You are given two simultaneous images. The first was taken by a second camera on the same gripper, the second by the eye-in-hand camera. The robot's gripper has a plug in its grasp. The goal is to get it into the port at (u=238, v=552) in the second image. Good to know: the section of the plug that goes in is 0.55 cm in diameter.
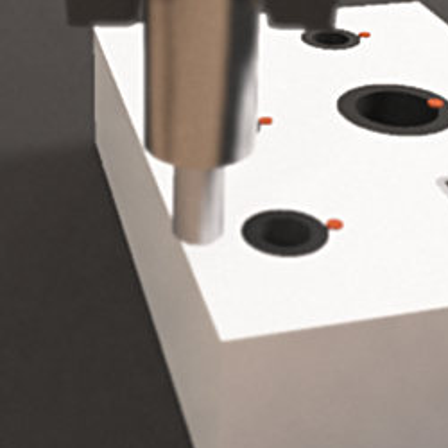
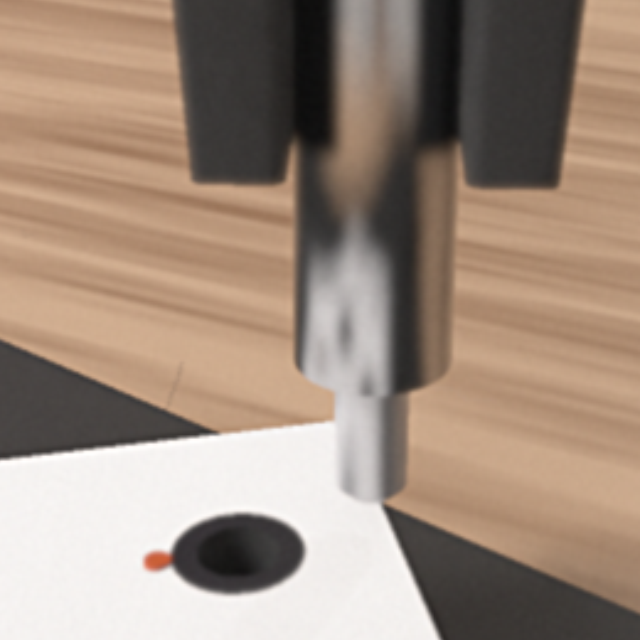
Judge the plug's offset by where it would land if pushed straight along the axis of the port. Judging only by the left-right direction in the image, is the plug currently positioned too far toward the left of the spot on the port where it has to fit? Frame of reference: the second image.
No

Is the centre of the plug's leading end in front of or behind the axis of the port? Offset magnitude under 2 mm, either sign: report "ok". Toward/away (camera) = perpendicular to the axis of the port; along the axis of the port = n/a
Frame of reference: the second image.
behind

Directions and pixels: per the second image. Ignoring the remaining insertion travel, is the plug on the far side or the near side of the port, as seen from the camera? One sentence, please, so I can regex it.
It is on the far side.
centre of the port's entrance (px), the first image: (284, 232)
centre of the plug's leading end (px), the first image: (198, 236)
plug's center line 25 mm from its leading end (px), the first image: (201, 12)
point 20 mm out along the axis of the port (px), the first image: (291, 63)
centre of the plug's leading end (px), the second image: (370, 488)
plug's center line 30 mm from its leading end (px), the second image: (376, 107)
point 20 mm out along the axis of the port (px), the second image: (235, 298)
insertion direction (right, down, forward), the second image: [-0.02, 0.96, 0.28]
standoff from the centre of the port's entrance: 2.3 mm
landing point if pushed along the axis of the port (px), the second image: (370, 515)
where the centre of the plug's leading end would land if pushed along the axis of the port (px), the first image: (197, 256)

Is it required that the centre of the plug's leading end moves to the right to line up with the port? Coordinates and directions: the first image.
yes

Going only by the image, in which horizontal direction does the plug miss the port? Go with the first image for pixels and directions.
Leftward
